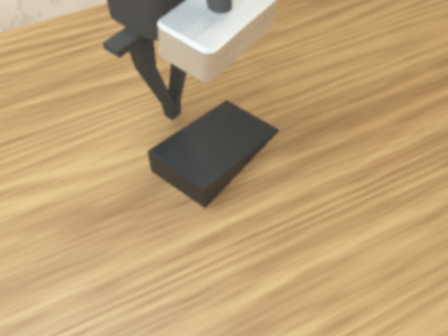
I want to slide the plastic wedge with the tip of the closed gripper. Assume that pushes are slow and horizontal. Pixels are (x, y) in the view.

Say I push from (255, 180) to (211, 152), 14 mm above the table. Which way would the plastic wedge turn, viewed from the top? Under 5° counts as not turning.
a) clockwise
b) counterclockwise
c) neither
c
